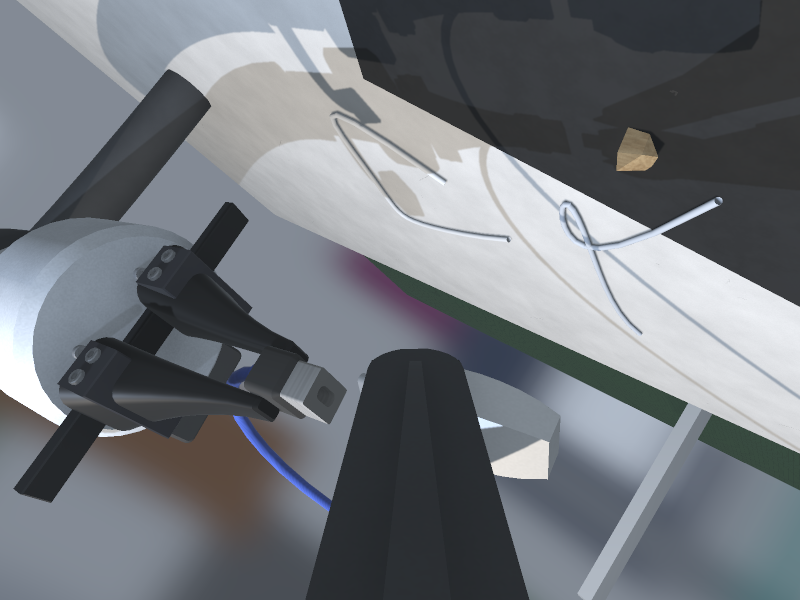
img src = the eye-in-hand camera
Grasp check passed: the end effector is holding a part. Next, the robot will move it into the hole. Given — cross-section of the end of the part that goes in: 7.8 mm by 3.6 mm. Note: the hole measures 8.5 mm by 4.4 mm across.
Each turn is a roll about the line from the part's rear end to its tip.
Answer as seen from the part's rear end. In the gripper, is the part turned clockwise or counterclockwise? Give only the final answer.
counterclockwise

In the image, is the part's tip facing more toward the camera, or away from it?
away
